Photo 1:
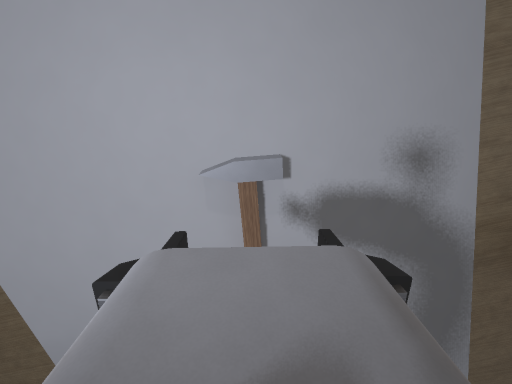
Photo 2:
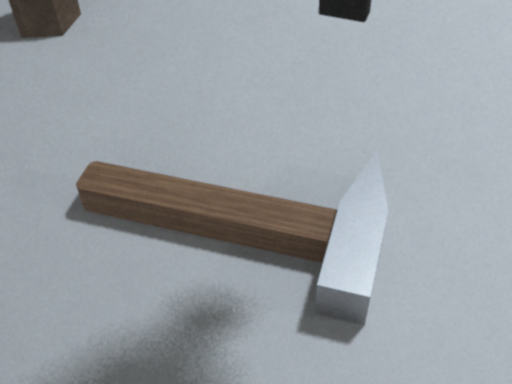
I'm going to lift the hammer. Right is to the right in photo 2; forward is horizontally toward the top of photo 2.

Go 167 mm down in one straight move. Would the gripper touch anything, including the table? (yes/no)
yes
